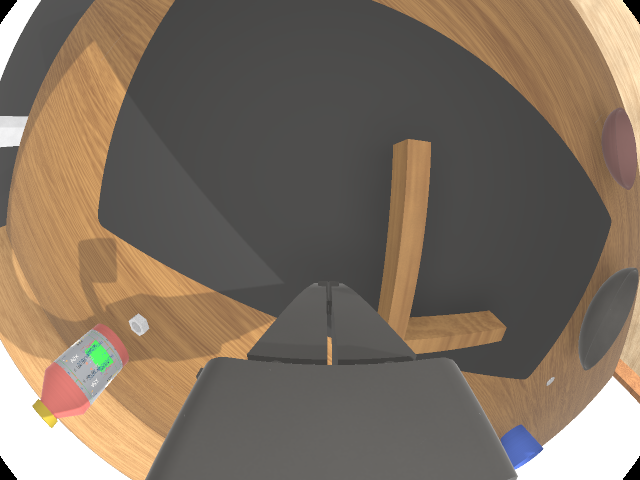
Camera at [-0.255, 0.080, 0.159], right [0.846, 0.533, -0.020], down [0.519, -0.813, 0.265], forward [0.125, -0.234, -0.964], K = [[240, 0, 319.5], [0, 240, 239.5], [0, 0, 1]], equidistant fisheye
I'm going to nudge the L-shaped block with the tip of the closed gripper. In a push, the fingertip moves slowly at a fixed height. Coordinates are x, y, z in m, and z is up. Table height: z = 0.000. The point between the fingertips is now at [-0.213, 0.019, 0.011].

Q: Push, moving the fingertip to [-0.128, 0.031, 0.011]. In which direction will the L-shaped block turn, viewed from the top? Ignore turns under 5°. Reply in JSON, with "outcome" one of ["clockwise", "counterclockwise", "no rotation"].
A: {"outcome": "counterclockwise"}

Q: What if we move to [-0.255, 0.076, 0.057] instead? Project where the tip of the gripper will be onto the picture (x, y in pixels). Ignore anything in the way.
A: [319, 184]

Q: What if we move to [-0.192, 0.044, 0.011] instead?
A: [375, 274]
